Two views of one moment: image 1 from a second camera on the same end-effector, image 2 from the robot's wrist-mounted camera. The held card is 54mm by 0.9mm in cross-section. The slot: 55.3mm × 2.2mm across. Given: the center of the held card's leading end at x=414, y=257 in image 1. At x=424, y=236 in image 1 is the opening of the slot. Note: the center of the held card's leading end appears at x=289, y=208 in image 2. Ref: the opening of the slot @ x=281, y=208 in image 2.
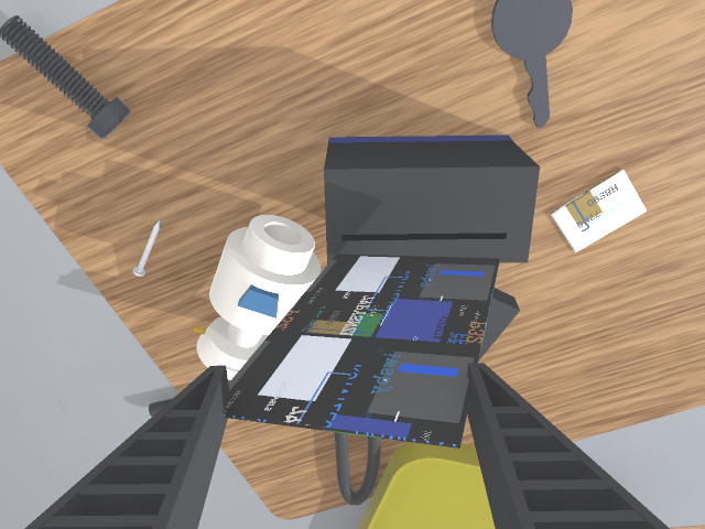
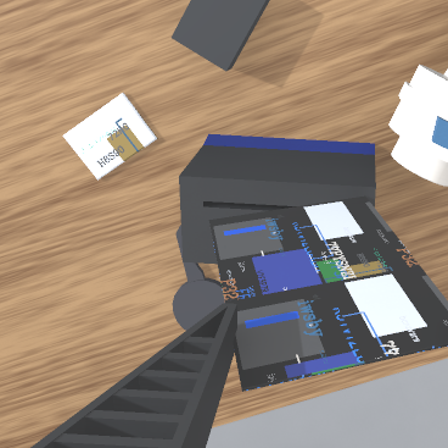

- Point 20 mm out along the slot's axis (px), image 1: x=431, y=261
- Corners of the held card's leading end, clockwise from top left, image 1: x=340, y=253, x=495, y=258, x=495, y=260, x=341, y=256
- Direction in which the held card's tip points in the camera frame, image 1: [0.30, -0.41, 0.86]
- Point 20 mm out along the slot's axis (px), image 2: x=273, y=232
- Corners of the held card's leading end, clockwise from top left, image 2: x=213, y=219, x=361, y=196, x=361, y=198, x=213, y=221
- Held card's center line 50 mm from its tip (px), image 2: x=325, y=282
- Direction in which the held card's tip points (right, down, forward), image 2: [-0.28, -0.36, 0.89]
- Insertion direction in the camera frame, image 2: [0.02, -0.36, 0.93]
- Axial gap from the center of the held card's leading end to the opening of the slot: 8.2 mm
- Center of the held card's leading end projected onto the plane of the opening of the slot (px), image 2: x=292, y=199
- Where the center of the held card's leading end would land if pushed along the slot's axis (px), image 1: x=412, y=247

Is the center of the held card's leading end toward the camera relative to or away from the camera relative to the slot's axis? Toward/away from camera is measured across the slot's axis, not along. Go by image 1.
Away

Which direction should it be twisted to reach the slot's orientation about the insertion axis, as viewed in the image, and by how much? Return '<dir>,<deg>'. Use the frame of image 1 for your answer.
clockwise,5.4

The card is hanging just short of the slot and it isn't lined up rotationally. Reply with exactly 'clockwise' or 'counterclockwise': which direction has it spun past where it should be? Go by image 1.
counterclockwise

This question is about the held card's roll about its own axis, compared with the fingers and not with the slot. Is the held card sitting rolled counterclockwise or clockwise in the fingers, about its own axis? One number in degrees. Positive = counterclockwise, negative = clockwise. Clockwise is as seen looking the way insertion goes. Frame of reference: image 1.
5.4

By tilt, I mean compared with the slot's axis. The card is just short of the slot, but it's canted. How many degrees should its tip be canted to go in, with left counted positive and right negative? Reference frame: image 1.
+16.9°

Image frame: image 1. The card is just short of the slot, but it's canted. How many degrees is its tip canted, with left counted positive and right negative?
-16.9°

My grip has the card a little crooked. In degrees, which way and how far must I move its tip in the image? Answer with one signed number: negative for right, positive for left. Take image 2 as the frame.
-17.0°

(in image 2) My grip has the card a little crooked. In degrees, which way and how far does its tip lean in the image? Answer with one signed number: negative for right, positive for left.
17.0°
